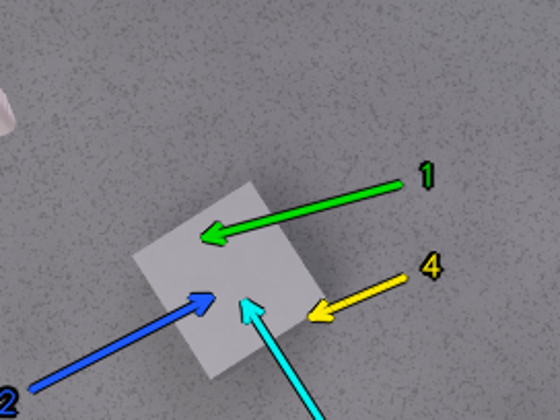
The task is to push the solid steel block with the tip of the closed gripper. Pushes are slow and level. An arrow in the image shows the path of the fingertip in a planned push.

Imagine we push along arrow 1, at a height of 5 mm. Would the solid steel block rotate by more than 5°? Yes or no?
Yes
